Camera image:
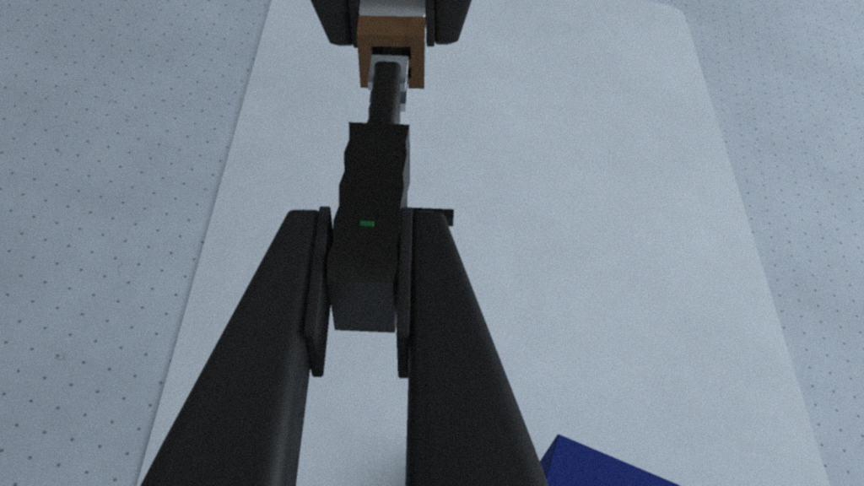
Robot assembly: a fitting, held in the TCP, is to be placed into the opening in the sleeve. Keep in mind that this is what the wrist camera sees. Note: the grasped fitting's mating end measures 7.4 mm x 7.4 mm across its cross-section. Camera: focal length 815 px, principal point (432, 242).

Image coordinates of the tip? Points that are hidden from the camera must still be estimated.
(390, 69)
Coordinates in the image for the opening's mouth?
(391, 62)
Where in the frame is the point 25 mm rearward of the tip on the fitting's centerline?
(380, 155)
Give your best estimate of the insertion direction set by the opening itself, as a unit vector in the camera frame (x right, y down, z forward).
[0.01, -0.77, 0.63]
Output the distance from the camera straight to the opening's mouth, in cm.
18.0 cm
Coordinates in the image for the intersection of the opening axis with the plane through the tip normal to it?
(390, 83)
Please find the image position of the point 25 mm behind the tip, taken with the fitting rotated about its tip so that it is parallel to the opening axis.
(385, 154)
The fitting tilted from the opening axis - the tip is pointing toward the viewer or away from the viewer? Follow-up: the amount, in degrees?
1° toward
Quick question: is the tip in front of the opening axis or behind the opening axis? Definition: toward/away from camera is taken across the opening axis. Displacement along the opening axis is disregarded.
In front
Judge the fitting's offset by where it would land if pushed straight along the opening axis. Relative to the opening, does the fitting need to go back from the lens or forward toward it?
Back from the lens, 3.9 mm.
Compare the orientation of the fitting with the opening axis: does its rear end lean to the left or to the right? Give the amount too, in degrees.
2° left
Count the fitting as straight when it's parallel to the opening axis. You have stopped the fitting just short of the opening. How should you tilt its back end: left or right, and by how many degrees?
Right, 2°
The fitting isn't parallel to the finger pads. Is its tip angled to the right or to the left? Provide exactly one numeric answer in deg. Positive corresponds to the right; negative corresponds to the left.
+2
